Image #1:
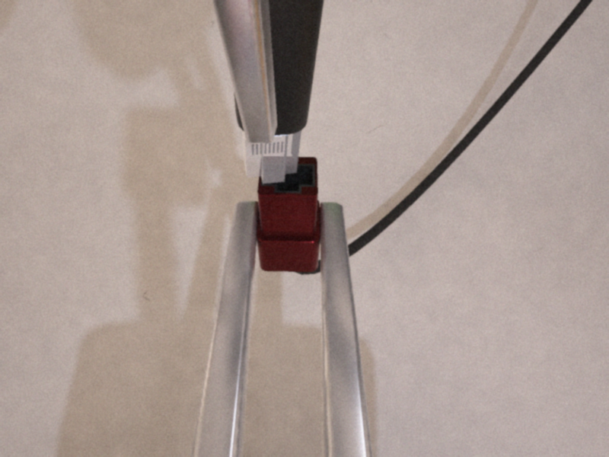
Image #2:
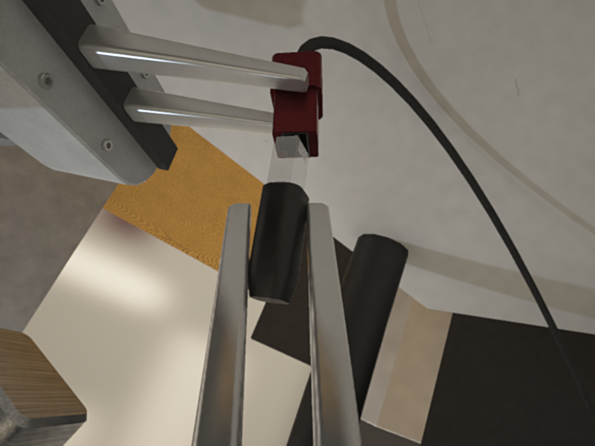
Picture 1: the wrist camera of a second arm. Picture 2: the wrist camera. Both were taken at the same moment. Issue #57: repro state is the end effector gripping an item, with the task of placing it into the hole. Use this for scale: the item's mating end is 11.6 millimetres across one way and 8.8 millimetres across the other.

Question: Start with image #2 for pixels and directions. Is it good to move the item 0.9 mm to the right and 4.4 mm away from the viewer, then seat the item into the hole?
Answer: No. Tilt the item's rear end 6° to the right and 5° toward the viewer, pivoting on its tip. Roll it 13° clockwise, as seen from its rear end. Then make that move, and guide it straight in.
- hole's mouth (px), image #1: (288, 174)
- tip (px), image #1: (269, 165)
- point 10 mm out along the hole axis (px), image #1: (288, 141)
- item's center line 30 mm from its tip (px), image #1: (273, 48)
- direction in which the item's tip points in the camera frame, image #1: [-0.10, 0.53, 0.84]
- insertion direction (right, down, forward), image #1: [-0.02, 0.63, 0.77]
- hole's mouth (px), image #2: (296, 145)
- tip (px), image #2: (293, 146)
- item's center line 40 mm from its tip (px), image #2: (273, 276)
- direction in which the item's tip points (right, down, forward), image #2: [0.13, -0.94, 0.31]
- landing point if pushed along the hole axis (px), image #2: (293, 137)
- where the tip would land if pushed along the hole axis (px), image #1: (270, 175)

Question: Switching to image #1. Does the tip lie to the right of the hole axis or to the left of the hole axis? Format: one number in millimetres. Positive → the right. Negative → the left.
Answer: -4.4

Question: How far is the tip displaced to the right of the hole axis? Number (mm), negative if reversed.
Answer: -4.4
